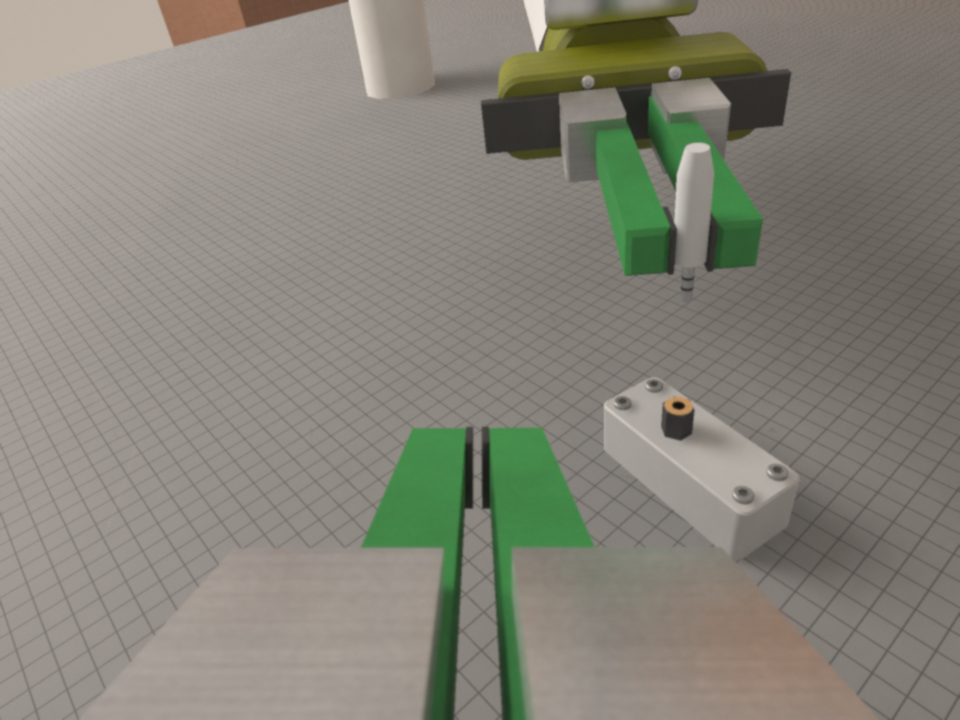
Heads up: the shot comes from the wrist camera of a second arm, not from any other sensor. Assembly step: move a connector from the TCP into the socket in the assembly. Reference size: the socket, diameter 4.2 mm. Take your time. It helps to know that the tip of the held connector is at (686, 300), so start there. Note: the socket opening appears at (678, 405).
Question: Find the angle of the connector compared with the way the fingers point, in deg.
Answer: 92.1
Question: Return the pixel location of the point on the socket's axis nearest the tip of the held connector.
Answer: (687, 305)
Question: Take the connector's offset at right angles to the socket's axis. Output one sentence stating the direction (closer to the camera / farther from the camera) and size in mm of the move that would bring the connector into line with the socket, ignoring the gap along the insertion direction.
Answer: Move it 3 mm closer to the camera.
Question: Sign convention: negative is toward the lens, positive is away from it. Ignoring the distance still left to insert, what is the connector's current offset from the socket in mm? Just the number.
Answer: 3
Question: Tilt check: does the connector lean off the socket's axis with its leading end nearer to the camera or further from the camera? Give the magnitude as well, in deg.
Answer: 2.3 degrees further
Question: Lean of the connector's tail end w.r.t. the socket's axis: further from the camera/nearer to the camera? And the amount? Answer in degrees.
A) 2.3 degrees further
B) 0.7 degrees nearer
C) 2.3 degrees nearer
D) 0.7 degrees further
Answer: C
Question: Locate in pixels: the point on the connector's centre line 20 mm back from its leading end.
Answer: (690, 239)
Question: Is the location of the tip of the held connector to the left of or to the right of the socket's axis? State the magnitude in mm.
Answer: 1 mm left
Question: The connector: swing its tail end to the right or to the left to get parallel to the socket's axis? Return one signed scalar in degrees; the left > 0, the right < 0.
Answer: -0.6
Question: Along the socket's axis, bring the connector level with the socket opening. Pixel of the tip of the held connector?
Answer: (677, 399)
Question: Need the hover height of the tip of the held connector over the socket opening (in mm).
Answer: 38
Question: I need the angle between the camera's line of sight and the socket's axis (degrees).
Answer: 48.7
